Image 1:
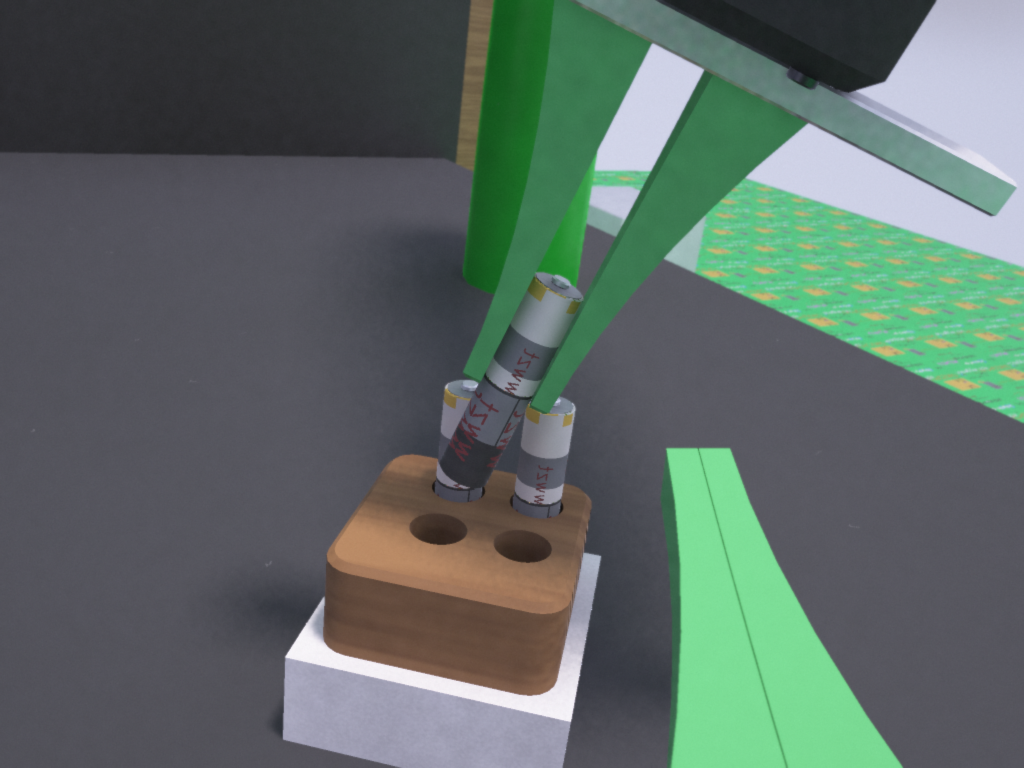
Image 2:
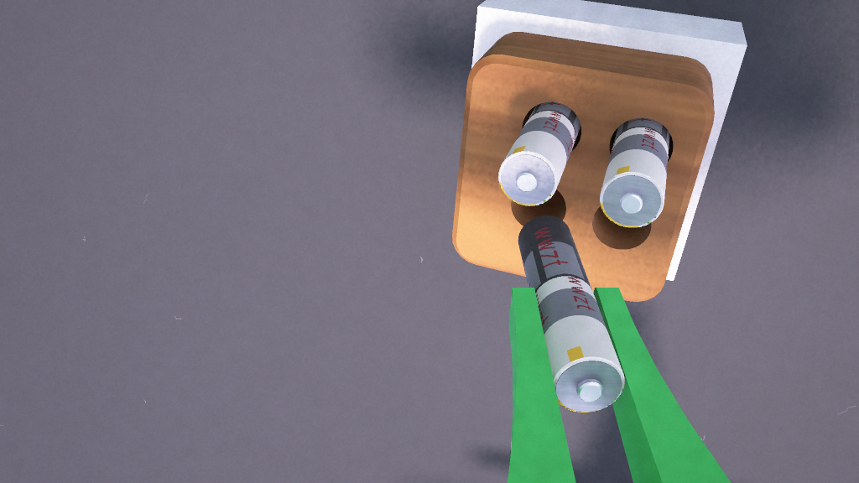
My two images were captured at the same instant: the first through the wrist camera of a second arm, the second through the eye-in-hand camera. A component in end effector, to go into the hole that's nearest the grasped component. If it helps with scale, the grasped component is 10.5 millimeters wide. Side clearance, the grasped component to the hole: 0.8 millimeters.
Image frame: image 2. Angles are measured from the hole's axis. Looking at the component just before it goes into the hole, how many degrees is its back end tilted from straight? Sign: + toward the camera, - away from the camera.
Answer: +6°
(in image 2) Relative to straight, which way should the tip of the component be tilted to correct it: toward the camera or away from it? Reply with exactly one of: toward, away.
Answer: toward
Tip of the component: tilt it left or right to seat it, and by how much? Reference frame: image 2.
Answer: Right by 18°
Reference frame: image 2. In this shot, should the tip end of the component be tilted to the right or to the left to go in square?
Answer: It should be tilted to the right.
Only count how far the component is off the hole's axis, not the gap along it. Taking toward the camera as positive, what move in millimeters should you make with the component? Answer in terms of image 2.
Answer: -1.3 mm
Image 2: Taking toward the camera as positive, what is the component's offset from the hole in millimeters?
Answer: 1.3 mm
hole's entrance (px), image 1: [438, 528]
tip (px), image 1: [462, 473]
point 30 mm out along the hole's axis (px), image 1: [451, 397]
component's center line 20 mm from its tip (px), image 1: [504, 392]
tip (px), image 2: [544, 237]
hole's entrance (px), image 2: [538, 207]
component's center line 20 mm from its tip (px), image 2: [560, 293]
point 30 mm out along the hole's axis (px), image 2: [507, 280]
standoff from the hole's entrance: 13.5 mm
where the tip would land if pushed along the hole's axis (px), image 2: [555, 207]
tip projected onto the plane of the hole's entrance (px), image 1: [456, 530]
